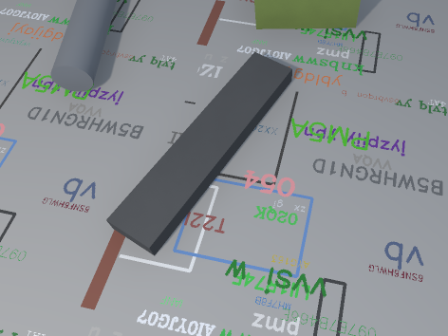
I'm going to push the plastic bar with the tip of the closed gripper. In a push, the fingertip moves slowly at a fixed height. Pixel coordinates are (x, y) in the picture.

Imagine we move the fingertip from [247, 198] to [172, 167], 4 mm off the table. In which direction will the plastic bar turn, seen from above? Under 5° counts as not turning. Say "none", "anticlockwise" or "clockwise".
clockwise
